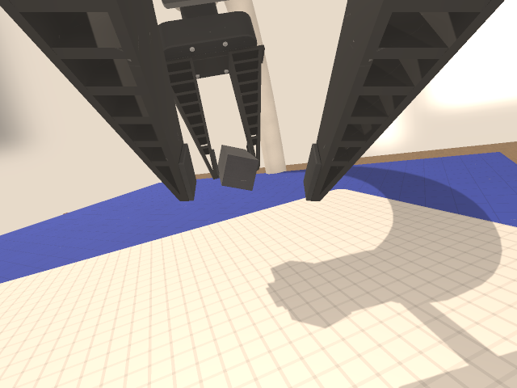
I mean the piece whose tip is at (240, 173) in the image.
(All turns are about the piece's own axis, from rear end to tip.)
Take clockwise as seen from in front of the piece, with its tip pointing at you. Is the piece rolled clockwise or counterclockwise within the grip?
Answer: Clockwise
